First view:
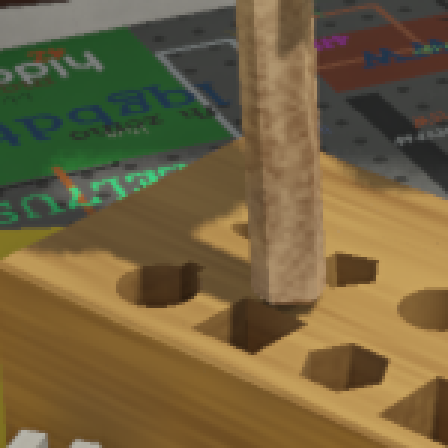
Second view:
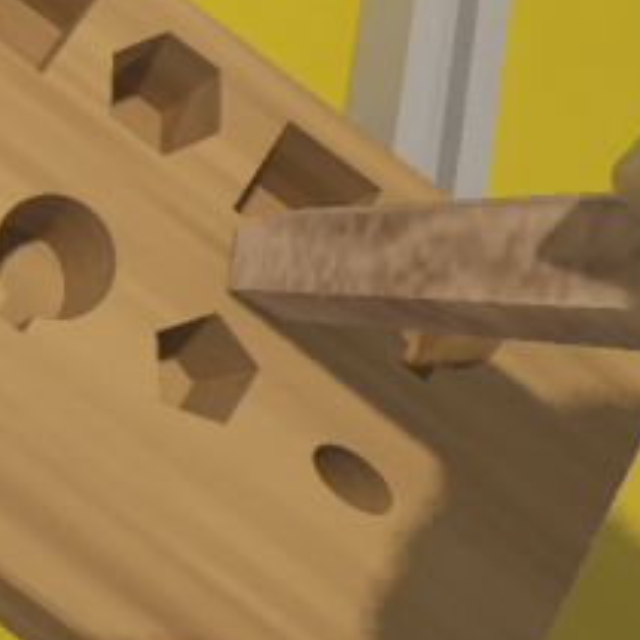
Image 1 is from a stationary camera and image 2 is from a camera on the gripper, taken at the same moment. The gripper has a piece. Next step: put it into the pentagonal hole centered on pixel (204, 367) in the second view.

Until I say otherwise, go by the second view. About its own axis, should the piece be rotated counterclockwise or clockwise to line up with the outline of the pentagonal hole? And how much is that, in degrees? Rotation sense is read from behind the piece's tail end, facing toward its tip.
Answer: counterclockwise, 7°
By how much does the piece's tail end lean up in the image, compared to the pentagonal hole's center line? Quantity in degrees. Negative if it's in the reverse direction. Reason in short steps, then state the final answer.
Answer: Tip at (272, 261)
50 mm back along its center line: (558, 264)
If it were straight, that would be at (529, 163)
The difference has a component of 105.5 px down in the image
At about 9.6 px/mm, that's 105.5 / 9.6 = 11.0 mm
Its tail end leans asin(11.0 / 50) = 13° that way, so its tip points up in the image
Answer: -13
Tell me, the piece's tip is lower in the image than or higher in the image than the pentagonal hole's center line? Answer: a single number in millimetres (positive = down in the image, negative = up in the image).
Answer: -11.7
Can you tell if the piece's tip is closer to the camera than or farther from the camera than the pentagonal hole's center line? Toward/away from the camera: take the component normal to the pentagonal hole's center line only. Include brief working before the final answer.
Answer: The second view: tip at (272, 261), pentagonal hole at (204, 367)
The first view: tip at (290, 296), pentagonal hole at (345, 269)
Let g be the gap along the axis, d the offset away from the second view's camera, and s the offset downward in the second view
s ≈ -11.7 mm
In the second view it looks 13.4 mm out along the axis: 0.48 g + 0.88 d + 0.06 s = 13.4
In the first view it looks -5.7 mm out along the axis: 0.87 g - 0.11 d + 0.48 s = -5.7
Solving: g = 1.8 mm, d = 15.0 mm
Answer: farther
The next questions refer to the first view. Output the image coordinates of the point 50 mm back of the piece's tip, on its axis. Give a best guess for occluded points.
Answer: (278, 72)
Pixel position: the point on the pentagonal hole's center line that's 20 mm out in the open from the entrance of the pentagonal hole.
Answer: (345, 190)
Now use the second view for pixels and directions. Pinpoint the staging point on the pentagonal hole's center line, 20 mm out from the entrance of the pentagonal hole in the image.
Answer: (280, 349)
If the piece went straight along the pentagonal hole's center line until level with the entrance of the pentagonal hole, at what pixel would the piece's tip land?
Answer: (265, 264)
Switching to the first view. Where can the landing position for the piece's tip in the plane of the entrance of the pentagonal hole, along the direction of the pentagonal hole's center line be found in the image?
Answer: (290, 303)
